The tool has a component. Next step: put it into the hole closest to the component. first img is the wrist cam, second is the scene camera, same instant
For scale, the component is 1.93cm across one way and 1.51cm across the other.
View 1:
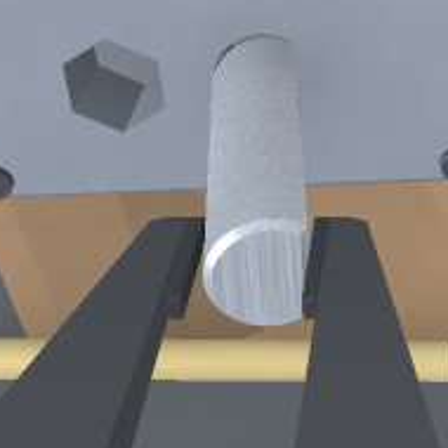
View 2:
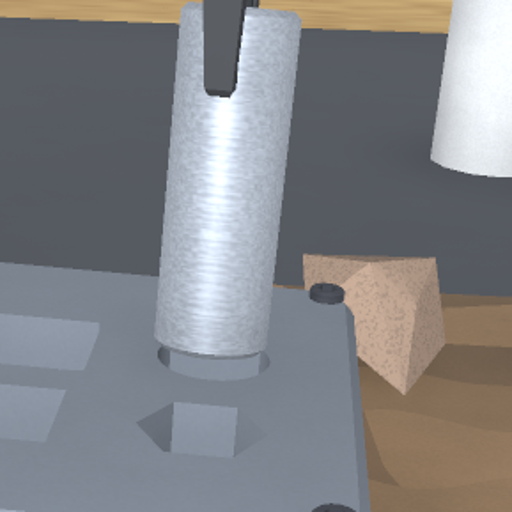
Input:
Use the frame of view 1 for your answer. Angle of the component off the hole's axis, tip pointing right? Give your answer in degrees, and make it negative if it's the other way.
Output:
-8
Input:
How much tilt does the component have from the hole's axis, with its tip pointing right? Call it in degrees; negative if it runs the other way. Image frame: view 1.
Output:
-8
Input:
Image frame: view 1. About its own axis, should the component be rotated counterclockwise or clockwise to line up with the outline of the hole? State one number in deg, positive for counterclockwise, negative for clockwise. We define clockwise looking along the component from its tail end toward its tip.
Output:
3
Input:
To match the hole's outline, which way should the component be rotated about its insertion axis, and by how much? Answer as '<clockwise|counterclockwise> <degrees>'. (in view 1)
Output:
counterclockwise 3
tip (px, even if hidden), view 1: [266, 81]
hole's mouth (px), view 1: [266, 80]
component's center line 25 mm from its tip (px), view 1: [268, 157]
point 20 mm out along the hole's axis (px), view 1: [250, 139]
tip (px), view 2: [209, 346]
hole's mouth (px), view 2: [213, 357]
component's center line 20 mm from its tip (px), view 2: [220, 230]
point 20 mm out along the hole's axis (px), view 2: [222, 245]
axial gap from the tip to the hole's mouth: 2 mm
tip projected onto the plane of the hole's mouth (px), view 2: [208, 356]
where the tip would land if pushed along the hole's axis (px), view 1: [267, 76]
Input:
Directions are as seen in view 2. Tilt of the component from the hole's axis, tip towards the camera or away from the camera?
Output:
towards
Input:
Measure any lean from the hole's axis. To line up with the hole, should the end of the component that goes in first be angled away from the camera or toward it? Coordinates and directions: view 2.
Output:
away
